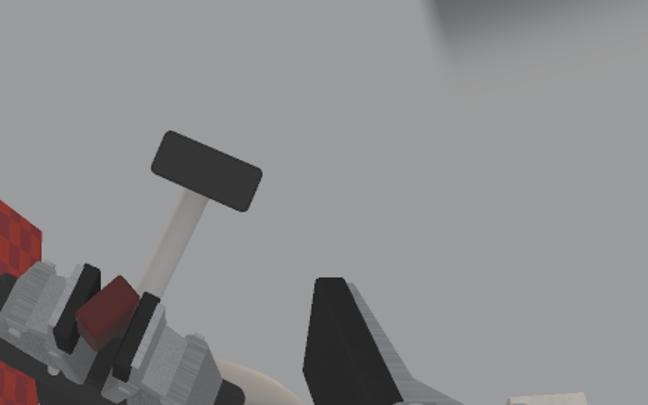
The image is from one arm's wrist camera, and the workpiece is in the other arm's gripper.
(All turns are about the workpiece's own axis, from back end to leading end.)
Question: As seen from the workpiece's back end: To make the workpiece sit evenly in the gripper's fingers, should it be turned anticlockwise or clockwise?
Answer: clockwise

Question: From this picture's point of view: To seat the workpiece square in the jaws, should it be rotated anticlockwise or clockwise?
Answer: anticlockwise

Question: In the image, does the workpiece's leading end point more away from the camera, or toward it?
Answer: toward

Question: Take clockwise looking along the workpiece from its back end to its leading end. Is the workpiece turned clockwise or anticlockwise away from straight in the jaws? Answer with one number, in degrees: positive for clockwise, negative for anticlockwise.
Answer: -24
